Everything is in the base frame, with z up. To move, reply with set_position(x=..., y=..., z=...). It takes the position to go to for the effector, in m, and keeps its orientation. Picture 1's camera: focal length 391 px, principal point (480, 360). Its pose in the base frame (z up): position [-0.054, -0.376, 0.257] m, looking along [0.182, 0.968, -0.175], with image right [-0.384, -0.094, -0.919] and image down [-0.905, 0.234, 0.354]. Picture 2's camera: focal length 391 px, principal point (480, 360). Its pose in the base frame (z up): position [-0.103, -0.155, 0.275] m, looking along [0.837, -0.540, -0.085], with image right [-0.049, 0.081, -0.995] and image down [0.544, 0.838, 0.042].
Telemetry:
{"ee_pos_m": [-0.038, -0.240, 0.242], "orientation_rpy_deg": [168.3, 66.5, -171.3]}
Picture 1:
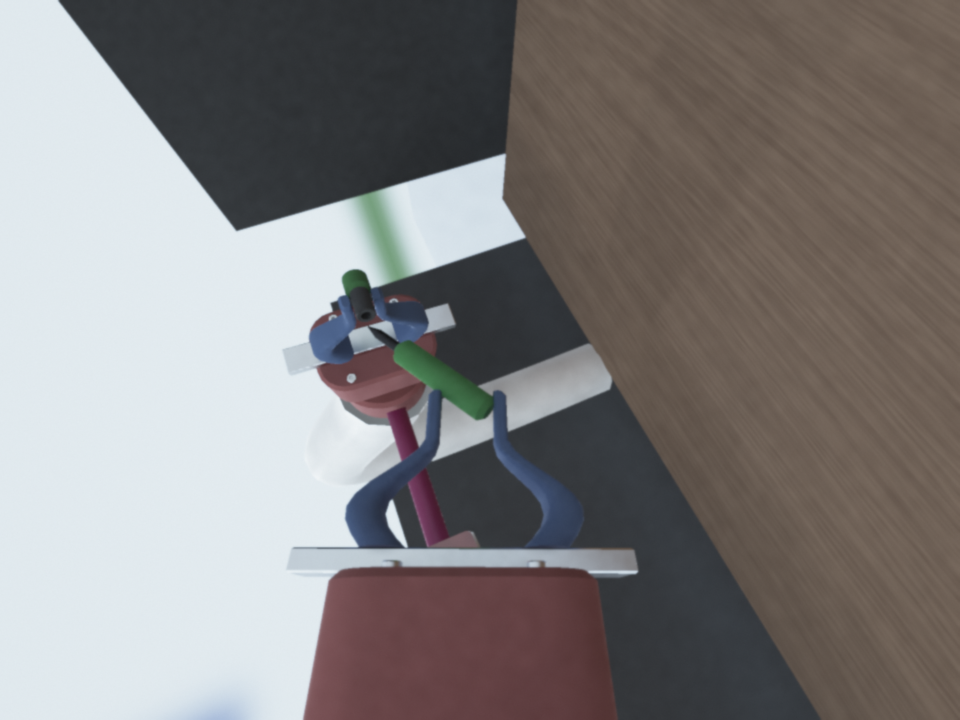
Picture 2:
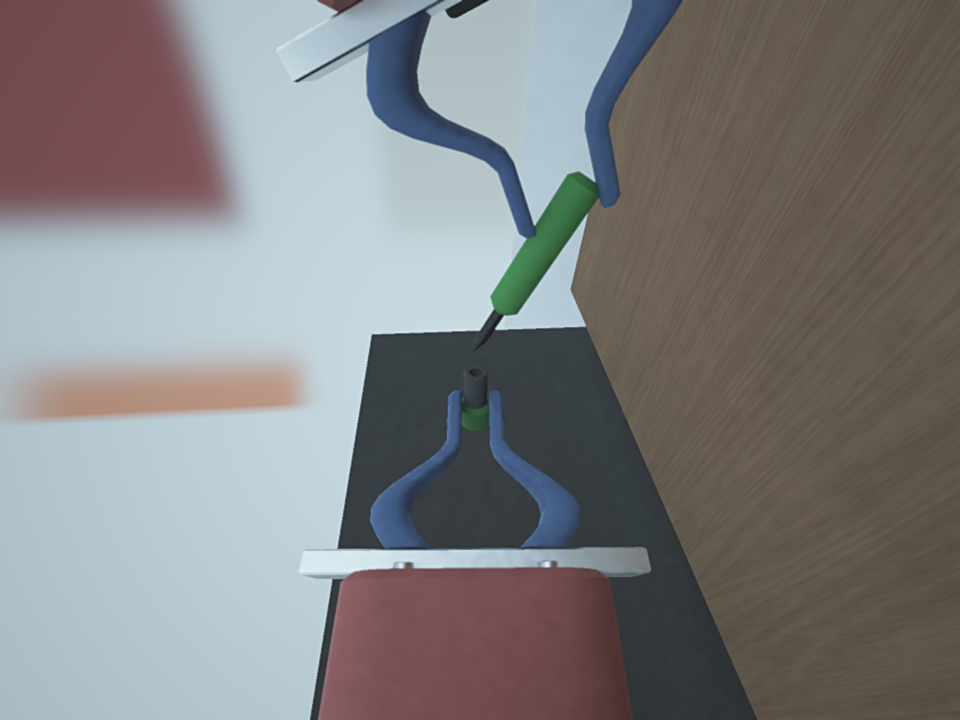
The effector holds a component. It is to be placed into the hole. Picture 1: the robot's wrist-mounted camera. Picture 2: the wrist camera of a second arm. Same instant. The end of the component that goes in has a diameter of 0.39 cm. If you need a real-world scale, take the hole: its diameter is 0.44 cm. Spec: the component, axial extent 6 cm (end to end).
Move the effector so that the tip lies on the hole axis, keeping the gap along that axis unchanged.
set_position(x=-0.039, y=-0.238, z=0.241)

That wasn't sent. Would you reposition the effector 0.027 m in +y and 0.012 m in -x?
set_position(x=-0.050, y=-0.213, z=0.242)
